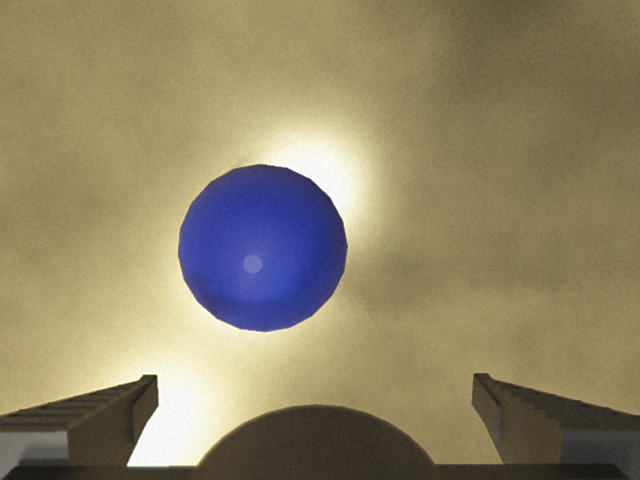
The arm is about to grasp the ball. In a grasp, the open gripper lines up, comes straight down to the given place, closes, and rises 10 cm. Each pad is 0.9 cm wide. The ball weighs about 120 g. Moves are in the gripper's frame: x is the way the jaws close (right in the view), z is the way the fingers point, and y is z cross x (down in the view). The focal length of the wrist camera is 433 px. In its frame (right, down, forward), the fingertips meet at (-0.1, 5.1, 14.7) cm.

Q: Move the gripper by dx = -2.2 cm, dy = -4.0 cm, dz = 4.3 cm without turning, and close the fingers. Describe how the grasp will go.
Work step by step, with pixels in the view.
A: Open fingertips: (138, 251) and (389, 251)
Their height above the table: 4.2 cm
Way in: clear.
The fingers overlap it by 3.0 cm from their tips.
Width at the pads: 7.0 cm
Once gripped, the pads press on it about 10° from head-on.
Weight: about 120 g
Center of mass: (264, 247), 0.2 cm horizontally from the middle of where it's gripped
The pads can hold that.
Answer: It's held firmly, and lifts cleanly.

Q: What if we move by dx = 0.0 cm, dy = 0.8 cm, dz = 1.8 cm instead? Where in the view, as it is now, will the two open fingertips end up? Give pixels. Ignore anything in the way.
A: (177, 387) and (453, 386)

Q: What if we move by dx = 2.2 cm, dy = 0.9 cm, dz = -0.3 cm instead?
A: (224, 418) and (539, 417)

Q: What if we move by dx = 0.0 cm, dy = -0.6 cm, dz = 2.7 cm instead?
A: (182, 343) and (448, 342)

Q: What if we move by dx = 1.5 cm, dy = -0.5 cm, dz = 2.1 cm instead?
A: (216, 352) and (491, 351)
